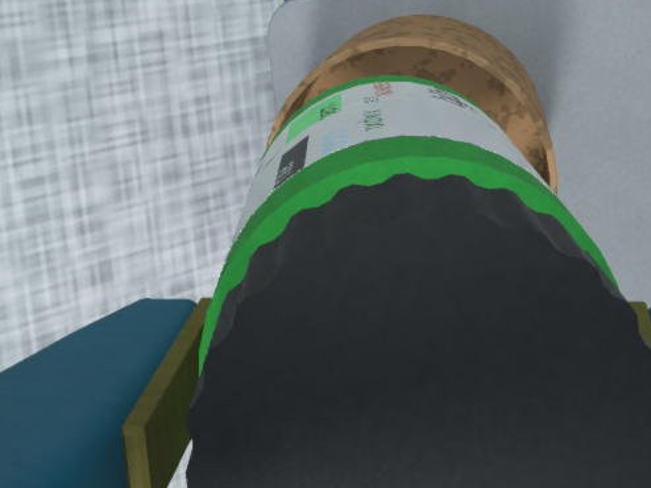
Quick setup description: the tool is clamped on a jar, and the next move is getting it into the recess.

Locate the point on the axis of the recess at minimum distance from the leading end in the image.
x=401, y=204
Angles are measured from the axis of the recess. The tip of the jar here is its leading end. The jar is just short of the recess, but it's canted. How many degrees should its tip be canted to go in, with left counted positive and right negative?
-9°
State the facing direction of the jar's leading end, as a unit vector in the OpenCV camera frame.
[-0.07, -0.10, 0.99]
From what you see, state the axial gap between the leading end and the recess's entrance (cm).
1.02 cm
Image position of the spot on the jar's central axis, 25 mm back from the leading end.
x=399, y=266
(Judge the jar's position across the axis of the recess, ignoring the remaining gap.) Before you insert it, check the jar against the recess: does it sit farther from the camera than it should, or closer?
Farther
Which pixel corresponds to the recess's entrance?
x=407, y=185
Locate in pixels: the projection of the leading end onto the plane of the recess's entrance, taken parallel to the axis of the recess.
x=395, y=188
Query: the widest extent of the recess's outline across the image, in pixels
282 px
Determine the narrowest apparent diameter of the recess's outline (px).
270 px
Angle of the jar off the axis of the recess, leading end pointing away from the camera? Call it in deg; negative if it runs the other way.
4
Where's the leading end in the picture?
x=389, y=208
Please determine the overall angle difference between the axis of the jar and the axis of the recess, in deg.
10 degrees
